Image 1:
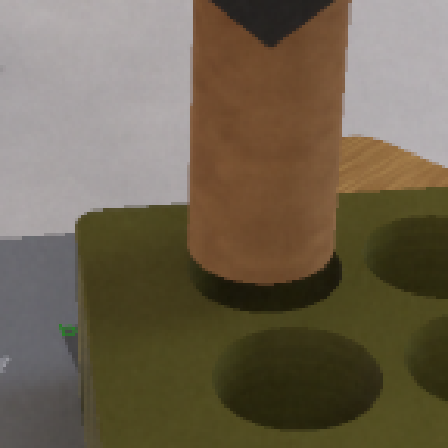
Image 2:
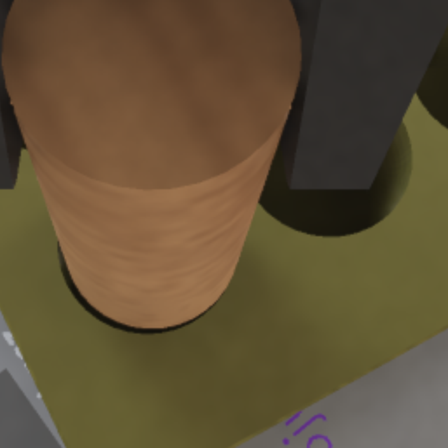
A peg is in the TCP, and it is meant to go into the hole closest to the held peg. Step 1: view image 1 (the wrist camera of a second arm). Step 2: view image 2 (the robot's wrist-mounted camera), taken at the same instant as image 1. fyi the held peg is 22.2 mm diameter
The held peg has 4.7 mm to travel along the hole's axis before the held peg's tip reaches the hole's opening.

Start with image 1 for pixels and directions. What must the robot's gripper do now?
Move the peg 1 mm to the right. Then guide it straight in.
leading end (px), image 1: (260, 242)
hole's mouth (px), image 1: (265, 268)
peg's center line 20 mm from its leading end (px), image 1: (266, 125)
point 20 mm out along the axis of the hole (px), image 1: (268, 153)
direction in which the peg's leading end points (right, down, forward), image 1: [-0.06, 0.91, 0.41]
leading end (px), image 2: (151, 240)
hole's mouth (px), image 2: (147, 243)
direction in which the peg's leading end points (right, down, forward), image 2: [0.00, 0.36, 0.93]
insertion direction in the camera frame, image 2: [-0.01, 0.35, 0.94]
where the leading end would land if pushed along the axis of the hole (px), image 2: (151, 248)
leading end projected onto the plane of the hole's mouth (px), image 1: (260, 269)
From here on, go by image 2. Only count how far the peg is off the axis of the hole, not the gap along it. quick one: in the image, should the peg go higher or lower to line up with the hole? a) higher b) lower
a
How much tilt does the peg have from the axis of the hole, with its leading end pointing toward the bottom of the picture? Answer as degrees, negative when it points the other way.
0.9
